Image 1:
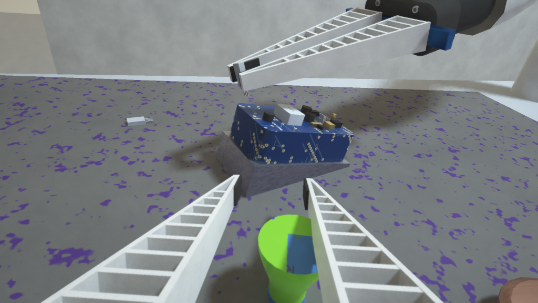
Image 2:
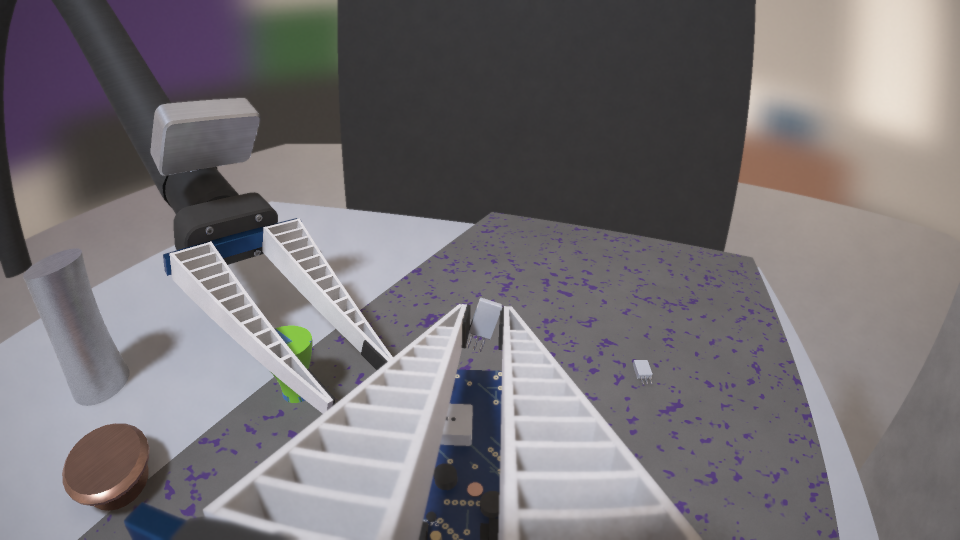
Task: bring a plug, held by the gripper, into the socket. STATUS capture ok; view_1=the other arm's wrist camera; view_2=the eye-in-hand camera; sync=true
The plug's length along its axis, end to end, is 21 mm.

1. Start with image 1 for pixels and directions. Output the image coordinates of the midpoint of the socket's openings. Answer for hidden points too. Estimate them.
(290, 109)

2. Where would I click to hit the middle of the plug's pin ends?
(246, 96)

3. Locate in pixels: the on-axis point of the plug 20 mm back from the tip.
(238, 63)

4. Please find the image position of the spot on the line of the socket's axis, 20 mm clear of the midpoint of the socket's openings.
(300, 80)

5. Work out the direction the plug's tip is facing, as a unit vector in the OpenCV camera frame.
[0.23, 0.91, 0.35]

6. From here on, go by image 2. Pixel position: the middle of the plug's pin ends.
(473, 349)

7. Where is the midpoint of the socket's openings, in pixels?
(446, 418)

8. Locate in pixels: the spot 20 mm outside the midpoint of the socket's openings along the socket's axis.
(442, 385)

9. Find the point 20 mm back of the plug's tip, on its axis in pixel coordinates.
(490, 303)

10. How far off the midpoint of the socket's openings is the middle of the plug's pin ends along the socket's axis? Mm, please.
2.7 mm

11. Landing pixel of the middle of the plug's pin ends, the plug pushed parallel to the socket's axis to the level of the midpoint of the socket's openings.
(473, 354)

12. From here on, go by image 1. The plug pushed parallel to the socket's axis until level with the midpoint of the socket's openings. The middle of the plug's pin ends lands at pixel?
(245, 100)

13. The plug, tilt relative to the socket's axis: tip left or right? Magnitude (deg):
right, 30°

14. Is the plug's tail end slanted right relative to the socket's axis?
no

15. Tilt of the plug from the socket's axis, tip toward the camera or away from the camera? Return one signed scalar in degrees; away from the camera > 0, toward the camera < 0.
-1

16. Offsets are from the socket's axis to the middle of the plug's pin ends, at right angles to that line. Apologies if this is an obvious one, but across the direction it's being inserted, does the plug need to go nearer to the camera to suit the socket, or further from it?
further

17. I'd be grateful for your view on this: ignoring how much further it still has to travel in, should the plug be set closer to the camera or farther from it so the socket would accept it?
farther

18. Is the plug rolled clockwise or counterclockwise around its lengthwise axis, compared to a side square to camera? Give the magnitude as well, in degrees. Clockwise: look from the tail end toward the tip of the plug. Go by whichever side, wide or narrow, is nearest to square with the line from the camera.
Unclear from this view: somewhere between 11° clockwise and 37° counterclockwise. I'd look again from closer, or from another side.
